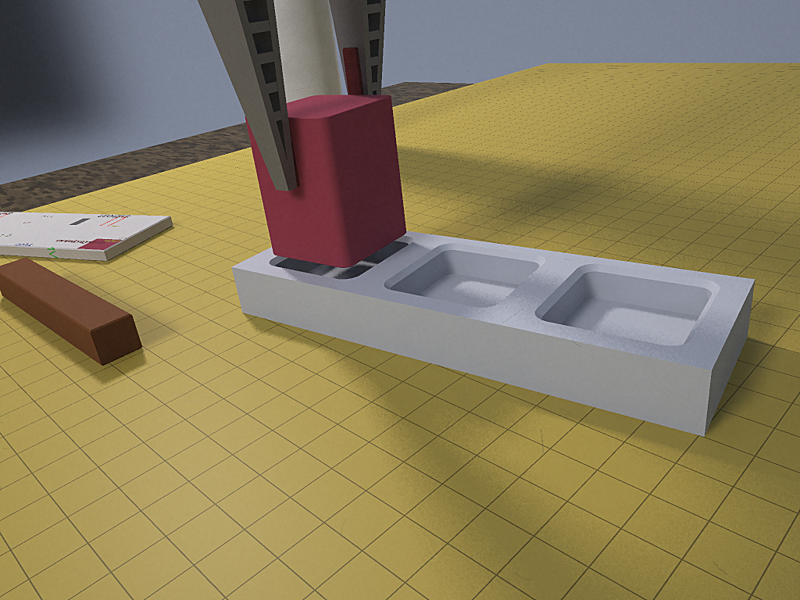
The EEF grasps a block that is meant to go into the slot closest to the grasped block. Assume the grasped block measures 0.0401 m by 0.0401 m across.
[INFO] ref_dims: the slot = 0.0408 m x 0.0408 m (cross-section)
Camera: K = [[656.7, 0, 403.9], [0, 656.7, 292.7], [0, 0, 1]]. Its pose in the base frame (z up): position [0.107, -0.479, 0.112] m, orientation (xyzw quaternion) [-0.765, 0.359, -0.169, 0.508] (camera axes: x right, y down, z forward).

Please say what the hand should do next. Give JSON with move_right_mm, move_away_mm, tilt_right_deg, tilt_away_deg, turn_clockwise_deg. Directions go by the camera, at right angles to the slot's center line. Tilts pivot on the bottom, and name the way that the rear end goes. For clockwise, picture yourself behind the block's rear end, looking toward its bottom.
{"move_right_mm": 0.0, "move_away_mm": 0.0, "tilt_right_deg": 0, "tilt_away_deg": 0, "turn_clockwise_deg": 0}
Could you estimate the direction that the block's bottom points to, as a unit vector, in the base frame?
[0.00, 0.00, -1.00]
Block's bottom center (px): [340, 242]
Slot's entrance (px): [342, 250]
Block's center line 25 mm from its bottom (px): [330, 181]
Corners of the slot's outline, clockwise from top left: [269, 262], [336, 227], [412, 239], [349, 278]
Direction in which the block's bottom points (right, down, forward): [0.11, 0.90, 0.43]
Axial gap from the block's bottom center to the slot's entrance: 3.3 mm
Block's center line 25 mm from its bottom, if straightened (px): [330, 181]
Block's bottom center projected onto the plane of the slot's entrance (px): [341, 250]
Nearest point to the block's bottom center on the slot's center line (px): [340, 242]
